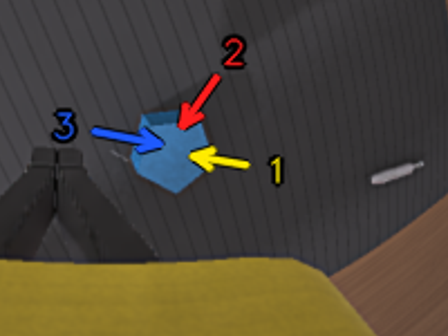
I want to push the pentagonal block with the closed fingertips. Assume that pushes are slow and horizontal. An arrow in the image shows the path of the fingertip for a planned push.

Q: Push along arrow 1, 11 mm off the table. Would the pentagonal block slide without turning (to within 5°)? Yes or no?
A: Yes
